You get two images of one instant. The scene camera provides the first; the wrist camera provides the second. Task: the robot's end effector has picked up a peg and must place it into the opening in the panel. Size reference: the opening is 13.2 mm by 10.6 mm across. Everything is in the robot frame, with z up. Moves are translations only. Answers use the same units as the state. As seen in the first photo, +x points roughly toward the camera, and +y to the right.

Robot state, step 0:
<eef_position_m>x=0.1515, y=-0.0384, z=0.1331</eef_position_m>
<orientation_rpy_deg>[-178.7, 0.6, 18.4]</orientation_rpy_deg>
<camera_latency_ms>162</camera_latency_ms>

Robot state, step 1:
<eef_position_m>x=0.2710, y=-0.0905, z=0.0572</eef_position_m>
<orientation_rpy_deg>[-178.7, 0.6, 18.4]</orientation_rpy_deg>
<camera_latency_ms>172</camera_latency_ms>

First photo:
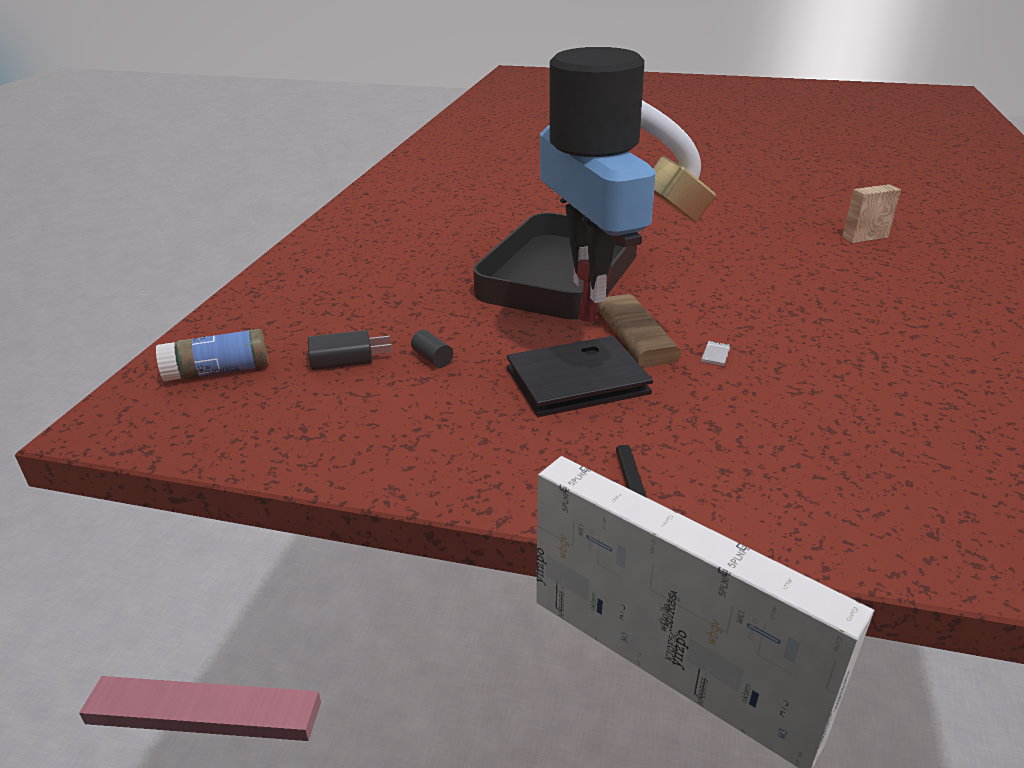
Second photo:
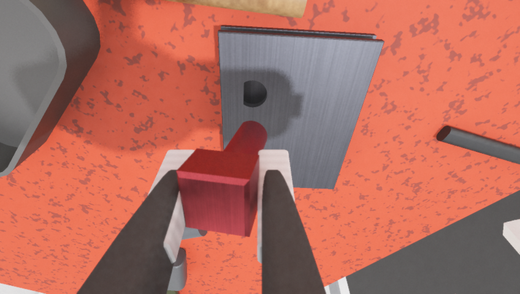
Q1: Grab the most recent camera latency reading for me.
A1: 172 ms
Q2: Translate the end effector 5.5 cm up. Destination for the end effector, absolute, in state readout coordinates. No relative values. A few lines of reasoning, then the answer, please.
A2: Now at x=0.2710, y=-0.0905, z=0.0572
Move by x=0.0000, y=0.0000, z=0.0550
x: 0.2710 + 0.0000 = 0.2710
y: -0.0905 + 0.0000 = -0.0905
z: 0.0572 + 0.0550 = 0.1122
=> x=0.2710, y=-0.0905, z=0.1122
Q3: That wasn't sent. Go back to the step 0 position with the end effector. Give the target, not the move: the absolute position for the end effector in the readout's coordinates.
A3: x=0.1515, y=-0.0384, z=0.1331
